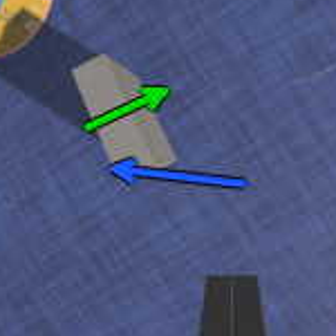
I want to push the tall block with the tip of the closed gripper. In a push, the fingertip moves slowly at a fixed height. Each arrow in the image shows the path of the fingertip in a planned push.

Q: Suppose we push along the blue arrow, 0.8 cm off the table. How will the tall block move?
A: It slides, and turns clockwise by about 65° (seen from above).
